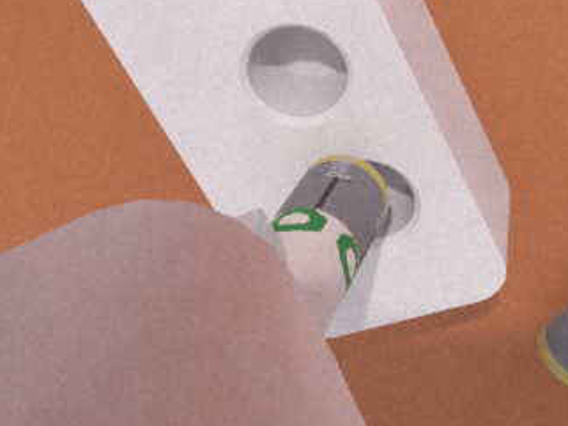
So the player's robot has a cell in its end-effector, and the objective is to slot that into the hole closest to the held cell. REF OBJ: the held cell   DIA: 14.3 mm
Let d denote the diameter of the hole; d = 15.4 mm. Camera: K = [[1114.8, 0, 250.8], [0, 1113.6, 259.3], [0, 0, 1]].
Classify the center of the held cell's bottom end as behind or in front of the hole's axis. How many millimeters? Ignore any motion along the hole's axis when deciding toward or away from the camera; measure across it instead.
in front, 2.7 mm
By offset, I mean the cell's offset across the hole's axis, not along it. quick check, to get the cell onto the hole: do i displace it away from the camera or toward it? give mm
away from the camera, 2.7 mm
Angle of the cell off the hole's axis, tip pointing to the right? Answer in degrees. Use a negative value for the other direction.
8
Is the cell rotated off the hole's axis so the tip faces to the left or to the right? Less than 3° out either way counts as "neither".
right
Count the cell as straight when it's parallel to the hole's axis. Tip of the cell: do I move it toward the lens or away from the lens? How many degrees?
Toward the lens, 10°
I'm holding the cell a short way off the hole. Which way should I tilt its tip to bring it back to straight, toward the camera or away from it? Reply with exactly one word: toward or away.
toward
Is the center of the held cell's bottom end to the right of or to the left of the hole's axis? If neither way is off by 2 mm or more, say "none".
left
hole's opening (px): (366, 205)
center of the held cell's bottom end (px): (344, 196)
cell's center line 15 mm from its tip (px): (319, 237)
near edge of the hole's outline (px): (375, 166)
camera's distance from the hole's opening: 17.9 cm
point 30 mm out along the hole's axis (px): (338, 331)
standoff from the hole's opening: 2.6 mm
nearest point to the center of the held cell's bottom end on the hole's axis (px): (364, 214)
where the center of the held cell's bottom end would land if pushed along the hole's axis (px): (347, 186)
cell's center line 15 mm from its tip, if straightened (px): (330, 255)
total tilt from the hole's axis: 13°
